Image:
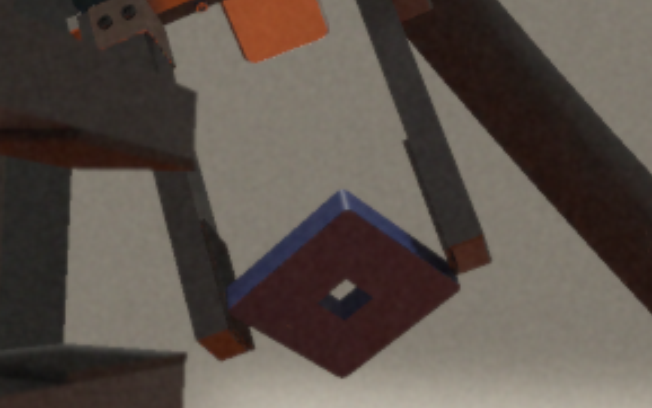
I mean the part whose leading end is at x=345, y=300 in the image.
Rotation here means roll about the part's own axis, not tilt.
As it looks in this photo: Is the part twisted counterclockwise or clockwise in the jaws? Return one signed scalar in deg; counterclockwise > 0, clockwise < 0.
+25
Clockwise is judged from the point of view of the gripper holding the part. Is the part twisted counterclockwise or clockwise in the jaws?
Clockwise
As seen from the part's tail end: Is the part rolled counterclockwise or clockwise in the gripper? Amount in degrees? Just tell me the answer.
Clockwise, 25 degrees
